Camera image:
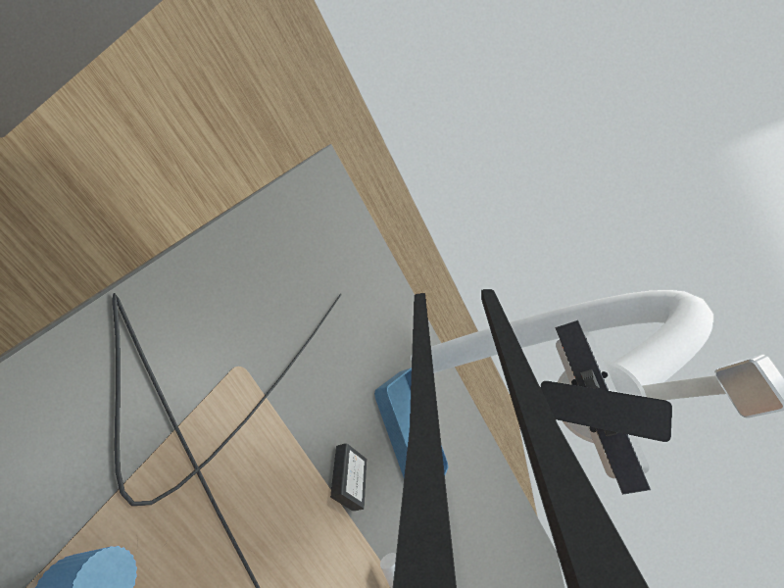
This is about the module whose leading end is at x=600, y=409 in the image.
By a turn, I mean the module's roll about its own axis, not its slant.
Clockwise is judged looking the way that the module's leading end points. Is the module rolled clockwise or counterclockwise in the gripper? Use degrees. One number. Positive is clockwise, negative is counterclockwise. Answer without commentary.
-26
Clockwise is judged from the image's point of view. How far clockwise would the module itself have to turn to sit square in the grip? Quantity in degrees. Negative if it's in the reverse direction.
-26
